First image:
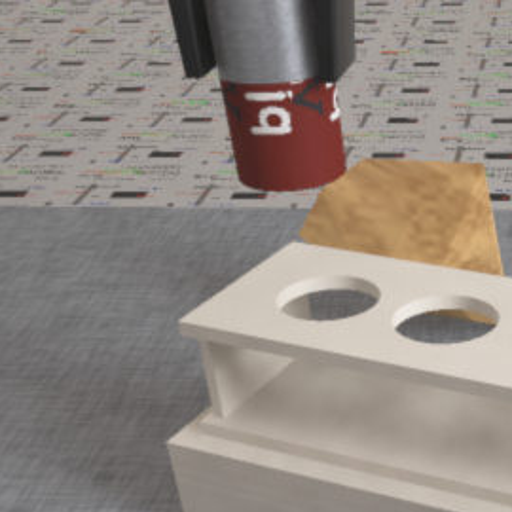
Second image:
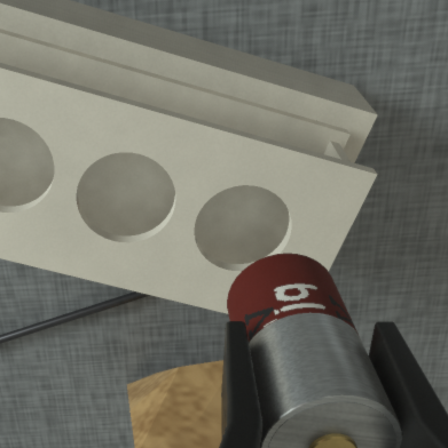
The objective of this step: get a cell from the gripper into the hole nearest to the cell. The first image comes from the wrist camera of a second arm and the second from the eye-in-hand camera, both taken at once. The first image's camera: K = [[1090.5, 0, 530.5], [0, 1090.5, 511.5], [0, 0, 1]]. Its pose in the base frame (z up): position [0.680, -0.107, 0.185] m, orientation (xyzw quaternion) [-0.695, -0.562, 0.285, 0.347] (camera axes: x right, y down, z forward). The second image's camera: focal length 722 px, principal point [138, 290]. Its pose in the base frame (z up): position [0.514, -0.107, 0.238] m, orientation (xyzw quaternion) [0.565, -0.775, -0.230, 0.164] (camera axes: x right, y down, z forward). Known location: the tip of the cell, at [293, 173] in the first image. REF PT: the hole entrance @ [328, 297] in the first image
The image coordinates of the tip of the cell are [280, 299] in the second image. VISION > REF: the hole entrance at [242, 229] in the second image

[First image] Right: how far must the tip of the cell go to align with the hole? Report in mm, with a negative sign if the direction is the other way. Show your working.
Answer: Leading end at [293, 173], hole at [328, 297]
Gap along the axis ≈ 31.3 mm
Pushed straight in, it lands at [309, 292]
Its miss has a component of 18.4 px left
Scale that way ≈ 3.92 px/mm
Offset = 18.4 / 3.92 = 4.7 mm
Answer: 4.7
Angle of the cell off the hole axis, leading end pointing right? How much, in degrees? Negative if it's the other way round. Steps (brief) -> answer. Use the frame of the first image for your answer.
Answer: Leading end at [293, 173]
30 mm back along its center line: [271, 42]
If it were straight, that would be at [274, 42]
The difference has a component of 3.0 px left
At about 4.5 px/mm, that's 3.0 / 4.5 = 0.7 mm
Its rear end leans asin(0.7 / 30) = 1° that way, so its leading end points right
Answer: 1
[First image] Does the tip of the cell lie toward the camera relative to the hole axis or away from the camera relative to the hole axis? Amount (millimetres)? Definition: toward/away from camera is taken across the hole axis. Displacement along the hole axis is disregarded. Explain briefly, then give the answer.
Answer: The first image: leading end at [293, 173], hole at [328, 297]
The second image: leading end at [280, 299], hole at [242, 229]
Let g be the gap along the axis, d the offset away from the first image's camera, and s the offset to the right in the first image
s ≈ -4.7 mm
In the first image it looks 29.9 mm out along the axis: 0.91 g + 0.42 d = 29.9
In the second image it looks 18.4 mm out along the axis: 0.48 g + 0.87 d + 0.02 s = 18.4
Solving: g = 30.9 mm, d = 4.2 mm
Answer: Away, 4.2 mm
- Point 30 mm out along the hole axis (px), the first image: [314, 183]
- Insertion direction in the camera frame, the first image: [0.01, 0.80, 0.60]
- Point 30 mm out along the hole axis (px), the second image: [257, 288]
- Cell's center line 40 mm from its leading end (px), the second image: [318, 413]
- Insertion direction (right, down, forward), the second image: [0.00, -0.54, 0.84]
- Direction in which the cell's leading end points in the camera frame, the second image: [-0.02, -0.54, 0.84]
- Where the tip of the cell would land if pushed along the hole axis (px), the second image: [262, 236]
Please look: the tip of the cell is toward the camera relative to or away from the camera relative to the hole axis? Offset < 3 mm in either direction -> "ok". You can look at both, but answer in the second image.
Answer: Away
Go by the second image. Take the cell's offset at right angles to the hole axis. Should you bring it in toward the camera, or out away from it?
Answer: In toward the camera
